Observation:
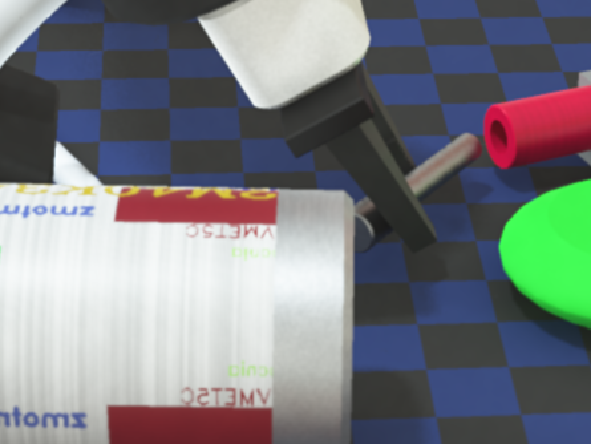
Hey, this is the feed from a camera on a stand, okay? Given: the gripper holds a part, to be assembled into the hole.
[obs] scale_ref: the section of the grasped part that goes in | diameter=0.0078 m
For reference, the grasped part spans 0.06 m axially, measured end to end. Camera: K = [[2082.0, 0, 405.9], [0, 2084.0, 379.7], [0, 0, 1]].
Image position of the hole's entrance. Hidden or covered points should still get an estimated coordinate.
(498, 137)

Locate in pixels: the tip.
(470, 145)

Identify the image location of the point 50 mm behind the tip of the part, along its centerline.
(373, 218)

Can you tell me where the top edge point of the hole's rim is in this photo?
(495, 119)

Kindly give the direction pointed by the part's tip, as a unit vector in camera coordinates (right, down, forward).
[0.52, -0.45, 0.73]

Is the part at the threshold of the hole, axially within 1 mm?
No

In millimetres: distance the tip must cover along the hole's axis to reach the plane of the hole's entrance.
8.8 mm

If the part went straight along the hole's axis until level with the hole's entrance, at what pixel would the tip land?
(499, 139)

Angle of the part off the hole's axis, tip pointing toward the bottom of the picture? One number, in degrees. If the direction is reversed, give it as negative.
-15

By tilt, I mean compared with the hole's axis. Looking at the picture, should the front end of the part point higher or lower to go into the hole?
lower

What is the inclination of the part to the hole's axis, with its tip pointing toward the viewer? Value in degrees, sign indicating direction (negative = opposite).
-28

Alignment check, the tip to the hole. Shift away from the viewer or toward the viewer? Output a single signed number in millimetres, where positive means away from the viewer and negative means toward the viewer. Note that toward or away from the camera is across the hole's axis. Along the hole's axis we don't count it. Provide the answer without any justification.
-0.1
